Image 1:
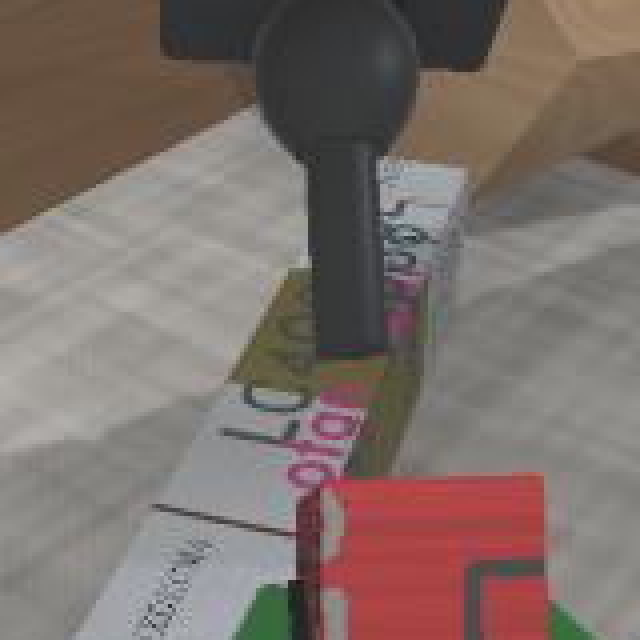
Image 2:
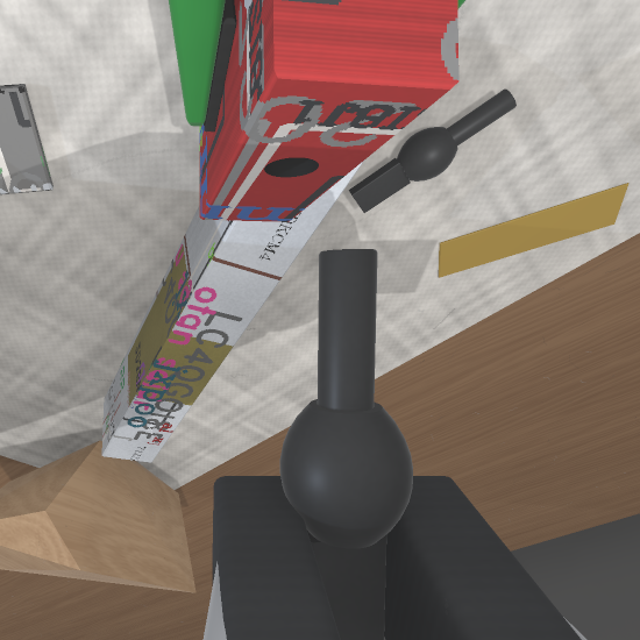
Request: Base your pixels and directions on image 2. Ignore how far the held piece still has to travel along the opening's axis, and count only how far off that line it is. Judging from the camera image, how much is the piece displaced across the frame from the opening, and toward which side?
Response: 5.5 mm toward the right
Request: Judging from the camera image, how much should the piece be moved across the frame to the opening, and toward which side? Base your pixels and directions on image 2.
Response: 5.5 mm toward the left
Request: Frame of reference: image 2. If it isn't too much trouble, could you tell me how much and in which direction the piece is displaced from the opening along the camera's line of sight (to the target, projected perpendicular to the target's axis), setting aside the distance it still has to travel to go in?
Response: 2.5 mm toward the camera
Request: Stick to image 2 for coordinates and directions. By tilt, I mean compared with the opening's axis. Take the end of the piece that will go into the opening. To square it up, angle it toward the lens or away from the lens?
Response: Away from the lens
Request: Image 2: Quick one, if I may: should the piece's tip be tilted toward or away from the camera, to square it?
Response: Away
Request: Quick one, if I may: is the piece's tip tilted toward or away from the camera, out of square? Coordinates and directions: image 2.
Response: Toward
